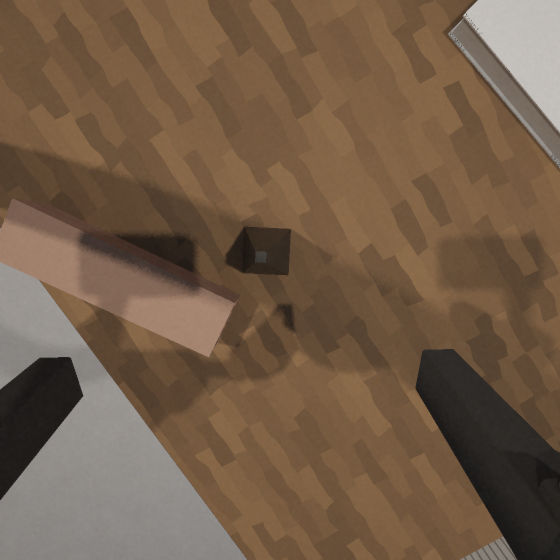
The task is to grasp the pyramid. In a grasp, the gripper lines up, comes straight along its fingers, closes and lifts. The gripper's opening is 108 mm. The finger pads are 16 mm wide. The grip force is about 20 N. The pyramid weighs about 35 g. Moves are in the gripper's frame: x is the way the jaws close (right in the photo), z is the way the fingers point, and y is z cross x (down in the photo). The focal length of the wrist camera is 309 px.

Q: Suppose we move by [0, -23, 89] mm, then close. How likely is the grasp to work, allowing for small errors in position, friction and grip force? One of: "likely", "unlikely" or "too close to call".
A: too close to call

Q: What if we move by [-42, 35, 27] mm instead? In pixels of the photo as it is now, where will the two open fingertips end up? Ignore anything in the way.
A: [39, 401] and [285, 396]

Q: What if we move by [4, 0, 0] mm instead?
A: [89, 377] and [430, 370]
